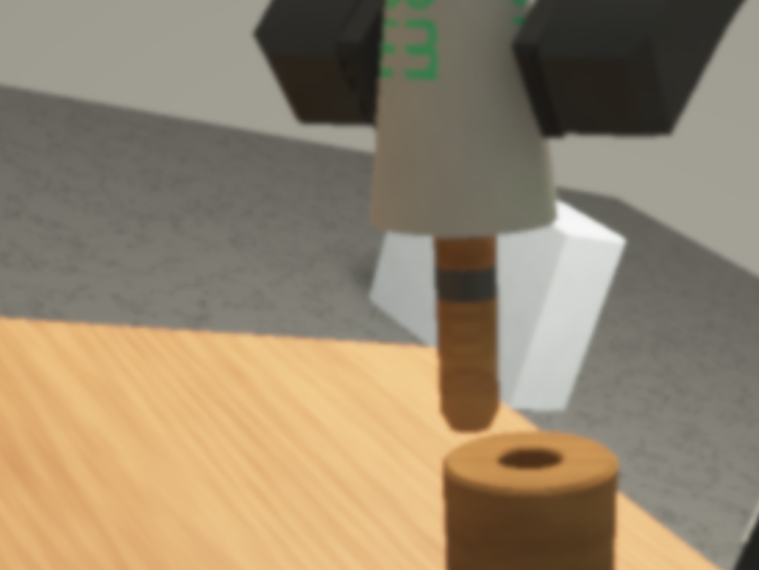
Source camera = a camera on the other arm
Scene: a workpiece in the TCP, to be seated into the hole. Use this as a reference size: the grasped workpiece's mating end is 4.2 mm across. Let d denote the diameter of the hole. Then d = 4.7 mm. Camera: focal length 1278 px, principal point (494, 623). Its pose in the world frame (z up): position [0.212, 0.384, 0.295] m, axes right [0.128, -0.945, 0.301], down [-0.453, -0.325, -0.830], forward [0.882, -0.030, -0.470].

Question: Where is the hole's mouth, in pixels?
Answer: (529, 457)
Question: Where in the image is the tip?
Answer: (470, 427)
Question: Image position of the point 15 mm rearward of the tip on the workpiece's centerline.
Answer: (464, 204)
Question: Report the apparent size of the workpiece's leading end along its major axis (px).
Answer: 42
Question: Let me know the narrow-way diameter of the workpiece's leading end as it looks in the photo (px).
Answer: 13
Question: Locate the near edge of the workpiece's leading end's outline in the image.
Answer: (469, 434)
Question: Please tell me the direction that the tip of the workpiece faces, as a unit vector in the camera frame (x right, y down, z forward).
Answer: [0.02, 0.89, 0.46]
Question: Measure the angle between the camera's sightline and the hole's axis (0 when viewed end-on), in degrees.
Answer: 70
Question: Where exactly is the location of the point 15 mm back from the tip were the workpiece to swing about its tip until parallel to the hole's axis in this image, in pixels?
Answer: (464, 204)
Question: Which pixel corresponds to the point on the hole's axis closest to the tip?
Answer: (529, 414)
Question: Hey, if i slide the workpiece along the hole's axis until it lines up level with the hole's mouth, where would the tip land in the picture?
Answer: (471, 470)
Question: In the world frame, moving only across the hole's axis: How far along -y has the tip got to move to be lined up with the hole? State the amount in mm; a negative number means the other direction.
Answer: 3.6
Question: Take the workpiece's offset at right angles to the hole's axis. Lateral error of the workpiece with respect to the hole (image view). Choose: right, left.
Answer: Left
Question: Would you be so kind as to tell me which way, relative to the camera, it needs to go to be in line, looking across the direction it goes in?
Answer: Away from the camera
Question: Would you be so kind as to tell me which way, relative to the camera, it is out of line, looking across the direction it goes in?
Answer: Toward the camera
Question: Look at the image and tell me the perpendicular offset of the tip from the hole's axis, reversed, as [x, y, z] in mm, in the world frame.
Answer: [3.1, -3.6, 1.2]
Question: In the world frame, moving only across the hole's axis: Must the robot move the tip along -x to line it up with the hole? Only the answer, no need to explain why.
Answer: No
